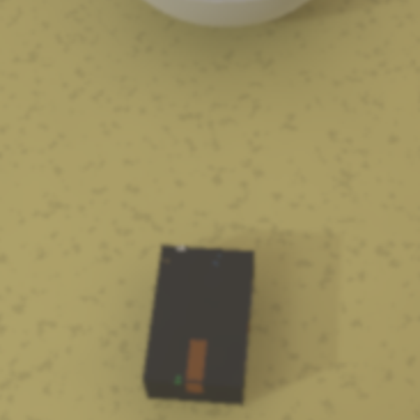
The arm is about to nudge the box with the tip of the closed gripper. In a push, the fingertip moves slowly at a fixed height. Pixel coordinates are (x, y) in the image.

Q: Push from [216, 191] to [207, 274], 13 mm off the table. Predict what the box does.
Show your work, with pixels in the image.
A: In the image, it goes mostly down.
The center of mass is at [201, 323].
The push's line passes through the center of mass.
Pushing down, through the center of mass, slides it with almost no turn.
Answer: It slides along with almost no turn.
